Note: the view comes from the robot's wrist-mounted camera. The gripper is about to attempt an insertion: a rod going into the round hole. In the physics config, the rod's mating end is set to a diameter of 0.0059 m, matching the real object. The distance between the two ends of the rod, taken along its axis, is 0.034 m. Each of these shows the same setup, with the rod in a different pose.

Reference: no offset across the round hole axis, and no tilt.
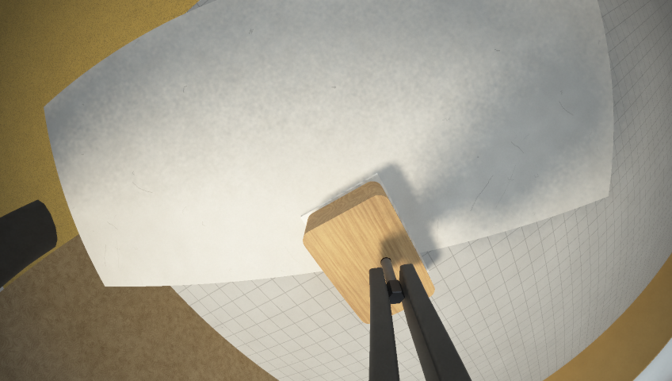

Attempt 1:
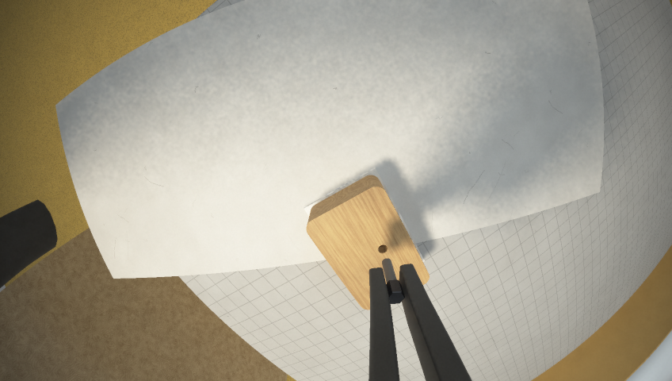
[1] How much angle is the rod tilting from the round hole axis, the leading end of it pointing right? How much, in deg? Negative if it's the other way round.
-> 0.4
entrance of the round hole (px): (382, 249)
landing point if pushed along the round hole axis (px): (382, 249)
